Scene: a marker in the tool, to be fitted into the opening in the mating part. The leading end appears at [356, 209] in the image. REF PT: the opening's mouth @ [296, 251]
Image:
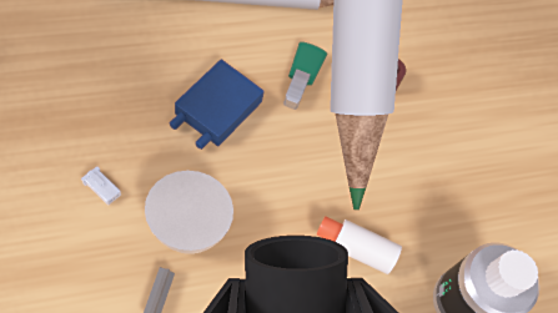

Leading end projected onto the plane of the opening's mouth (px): [353, 262]
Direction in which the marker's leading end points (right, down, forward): [0.01, 0.91, 0.41]
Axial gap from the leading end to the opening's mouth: 12.0 mm
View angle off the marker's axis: 74.0 degrees
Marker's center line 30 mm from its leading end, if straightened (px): [364, 55]
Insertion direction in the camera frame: [0.01, 0.91, 0.41]

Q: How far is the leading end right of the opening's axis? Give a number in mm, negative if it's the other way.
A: +12.9

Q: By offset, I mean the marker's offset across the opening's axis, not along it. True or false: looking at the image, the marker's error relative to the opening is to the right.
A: True

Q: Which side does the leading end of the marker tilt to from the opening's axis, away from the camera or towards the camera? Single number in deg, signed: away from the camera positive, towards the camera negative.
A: 0.0
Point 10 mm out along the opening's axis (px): [296, 209]
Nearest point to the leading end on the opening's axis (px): [296, 201]

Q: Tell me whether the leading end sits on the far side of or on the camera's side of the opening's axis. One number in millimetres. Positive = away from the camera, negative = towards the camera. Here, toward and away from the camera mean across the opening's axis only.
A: -5.9
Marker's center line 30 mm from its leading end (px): [364, 55]
